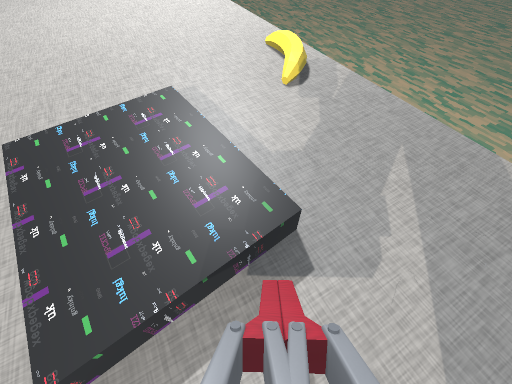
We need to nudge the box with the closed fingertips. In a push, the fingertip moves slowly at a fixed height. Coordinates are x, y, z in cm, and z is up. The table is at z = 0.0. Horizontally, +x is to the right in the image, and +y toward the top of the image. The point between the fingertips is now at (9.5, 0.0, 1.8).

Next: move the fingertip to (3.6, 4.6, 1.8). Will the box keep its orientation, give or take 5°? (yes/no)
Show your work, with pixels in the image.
The push goes from (277, 292) to (191, 224).
In the image, it goes mostly left.
The center of mass is at (140, 184).
The push's line passes through the center of mass.
Pushing left, through the center of mass, slides it with almost no turn.
Answer: yes

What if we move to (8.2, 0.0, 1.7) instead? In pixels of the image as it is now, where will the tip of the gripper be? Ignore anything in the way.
(255, 292)

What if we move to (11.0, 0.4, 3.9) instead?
(307, 273)

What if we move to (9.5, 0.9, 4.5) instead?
(279, 259)

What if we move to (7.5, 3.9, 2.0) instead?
(245, 230)
